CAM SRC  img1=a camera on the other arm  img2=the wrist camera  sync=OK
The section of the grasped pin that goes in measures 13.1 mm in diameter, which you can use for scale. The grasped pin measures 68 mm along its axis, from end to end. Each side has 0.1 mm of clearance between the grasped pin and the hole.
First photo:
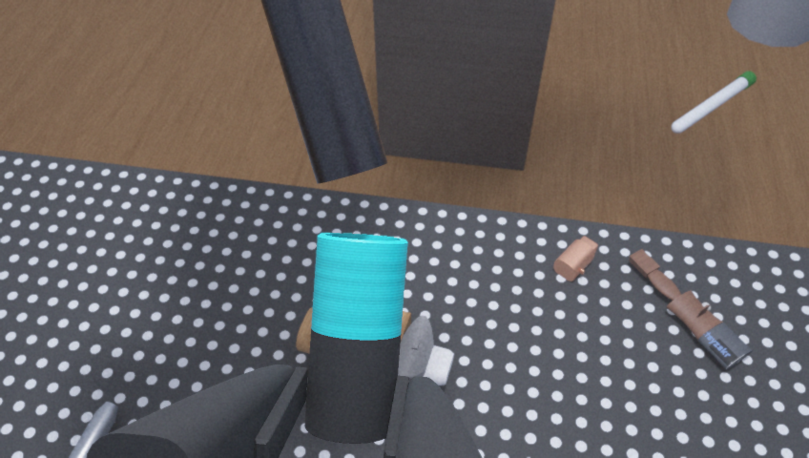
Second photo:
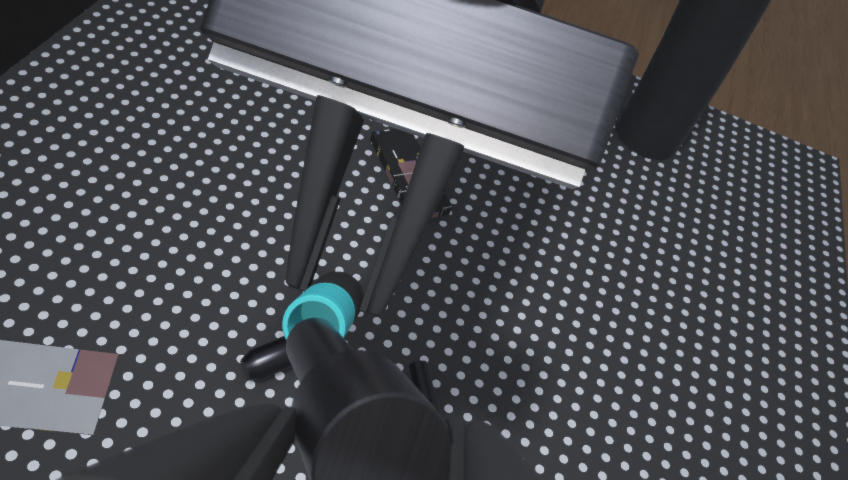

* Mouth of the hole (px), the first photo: [363, 236]
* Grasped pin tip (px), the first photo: [352, 173]
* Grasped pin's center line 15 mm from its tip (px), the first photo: [327, 90]
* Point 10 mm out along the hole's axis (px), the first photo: [367, 180]
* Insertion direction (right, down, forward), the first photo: [-0.07, 1.00, 0.05]
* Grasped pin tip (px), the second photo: [313, 344]
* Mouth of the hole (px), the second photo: [313, 326]
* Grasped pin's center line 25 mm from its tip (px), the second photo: [333, 377]
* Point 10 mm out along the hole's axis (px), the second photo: [304, 337]
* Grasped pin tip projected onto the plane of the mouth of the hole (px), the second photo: [322, 332]
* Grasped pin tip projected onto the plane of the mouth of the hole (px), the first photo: [348, 235]
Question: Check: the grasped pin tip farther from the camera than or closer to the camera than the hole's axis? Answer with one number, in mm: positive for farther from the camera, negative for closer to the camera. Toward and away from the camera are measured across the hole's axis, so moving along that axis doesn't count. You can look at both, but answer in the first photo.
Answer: 0.9
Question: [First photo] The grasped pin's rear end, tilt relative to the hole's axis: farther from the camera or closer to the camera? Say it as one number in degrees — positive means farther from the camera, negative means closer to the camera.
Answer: -4
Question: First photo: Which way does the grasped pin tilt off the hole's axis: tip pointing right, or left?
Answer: Right
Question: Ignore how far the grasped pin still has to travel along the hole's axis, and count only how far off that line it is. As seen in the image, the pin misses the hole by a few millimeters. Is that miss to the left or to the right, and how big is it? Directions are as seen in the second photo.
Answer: To the right, 2.4 mm
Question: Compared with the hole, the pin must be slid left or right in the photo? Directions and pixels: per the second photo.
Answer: Left
